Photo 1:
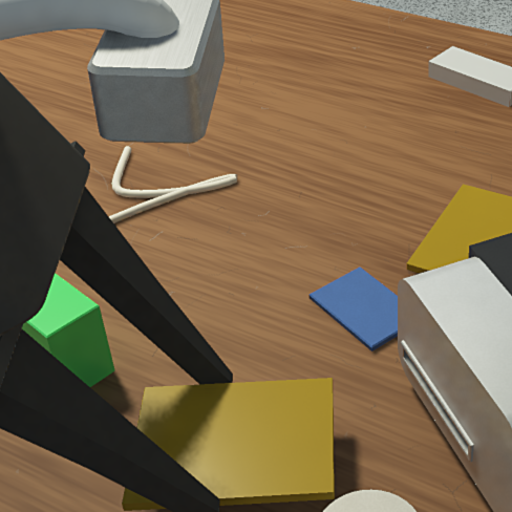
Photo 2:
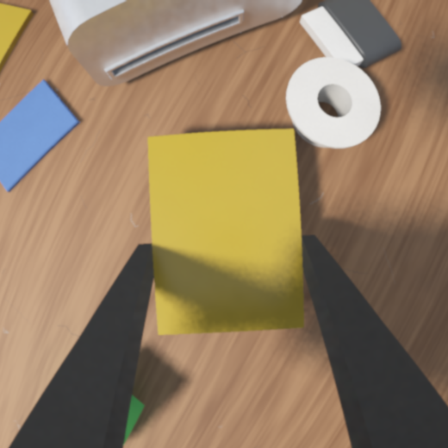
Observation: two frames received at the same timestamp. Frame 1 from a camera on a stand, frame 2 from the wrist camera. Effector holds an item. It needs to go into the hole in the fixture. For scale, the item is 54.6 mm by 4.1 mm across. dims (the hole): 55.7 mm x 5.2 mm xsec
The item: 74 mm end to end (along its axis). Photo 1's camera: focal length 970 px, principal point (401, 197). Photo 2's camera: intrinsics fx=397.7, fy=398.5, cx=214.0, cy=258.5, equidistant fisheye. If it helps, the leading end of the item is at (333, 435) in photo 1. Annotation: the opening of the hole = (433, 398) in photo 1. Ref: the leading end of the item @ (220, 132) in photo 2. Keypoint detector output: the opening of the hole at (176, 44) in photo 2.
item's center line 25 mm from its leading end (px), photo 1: (266, 438)
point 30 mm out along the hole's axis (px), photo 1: (363, 424)
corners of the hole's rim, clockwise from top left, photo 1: (403, 348), (467, 445), (467, 454), (403, 357)
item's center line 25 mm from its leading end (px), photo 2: (224, 198)
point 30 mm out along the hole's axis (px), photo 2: (207, 104)
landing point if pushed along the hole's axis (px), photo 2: (176, 44)
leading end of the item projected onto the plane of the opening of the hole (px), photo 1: (433, 398)
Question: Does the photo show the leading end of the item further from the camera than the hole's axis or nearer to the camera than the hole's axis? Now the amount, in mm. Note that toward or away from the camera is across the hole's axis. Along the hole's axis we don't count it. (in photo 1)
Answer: 0.2 mm further
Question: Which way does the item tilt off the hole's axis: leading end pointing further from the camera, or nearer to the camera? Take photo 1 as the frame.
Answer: nearer
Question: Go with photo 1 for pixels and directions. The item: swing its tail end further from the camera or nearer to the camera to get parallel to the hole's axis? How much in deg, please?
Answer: 14° nearer
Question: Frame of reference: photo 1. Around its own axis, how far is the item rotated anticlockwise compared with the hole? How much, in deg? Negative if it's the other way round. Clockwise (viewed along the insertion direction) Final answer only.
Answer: 0
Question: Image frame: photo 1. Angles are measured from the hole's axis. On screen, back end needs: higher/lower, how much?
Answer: Lower, 17°
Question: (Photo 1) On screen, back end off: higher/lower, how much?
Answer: Higher, 17°
